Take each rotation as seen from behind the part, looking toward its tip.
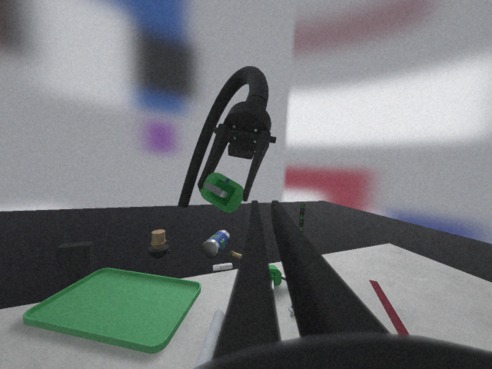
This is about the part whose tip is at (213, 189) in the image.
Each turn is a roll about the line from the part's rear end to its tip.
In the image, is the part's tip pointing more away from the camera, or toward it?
Toward
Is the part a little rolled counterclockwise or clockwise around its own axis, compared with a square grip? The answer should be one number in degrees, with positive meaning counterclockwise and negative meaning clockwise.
19
